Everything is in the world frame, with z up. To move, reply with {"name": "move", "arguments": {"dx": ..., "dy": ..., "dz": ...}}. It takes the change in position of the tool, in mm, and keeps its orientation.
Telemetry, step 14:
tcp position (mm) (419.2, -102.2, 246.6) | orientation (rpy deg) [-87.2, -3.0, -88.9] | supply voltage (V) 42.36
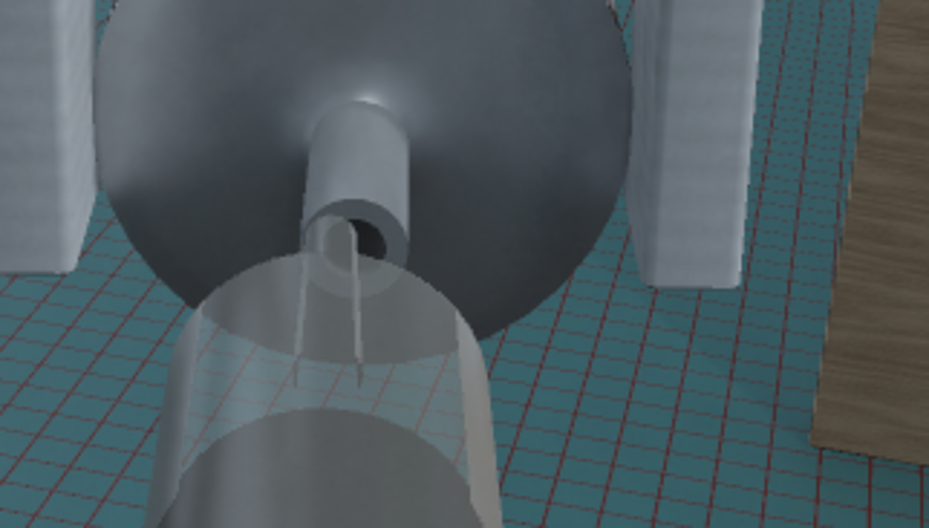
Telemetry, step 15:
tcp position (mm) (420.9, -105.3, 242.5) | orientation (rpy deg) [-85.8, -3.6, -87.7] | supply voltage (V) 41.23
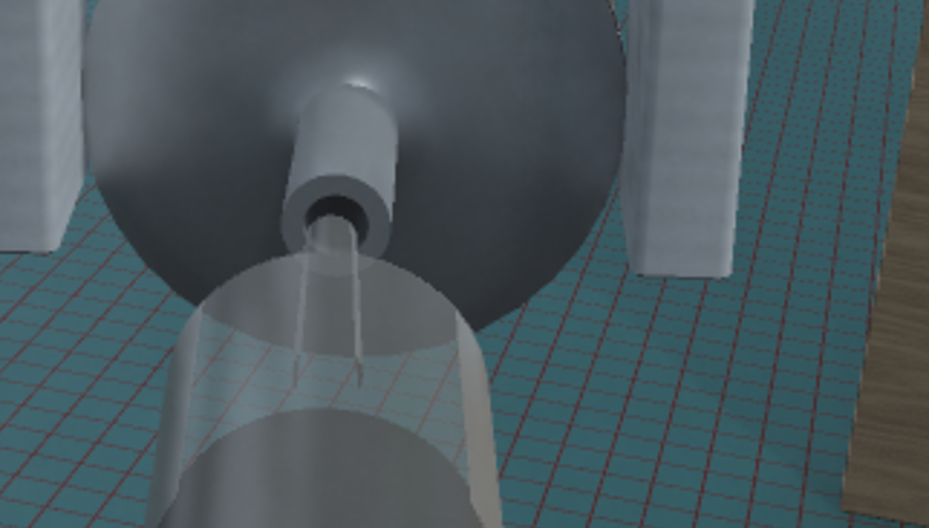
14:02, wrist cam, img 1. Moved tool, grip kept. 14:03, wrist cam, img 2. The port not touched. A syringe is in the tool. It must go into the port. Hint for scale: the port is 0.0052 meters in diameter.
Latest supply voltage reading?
41.23 V

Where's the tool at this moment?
(420.9, -105.3, 242.5)
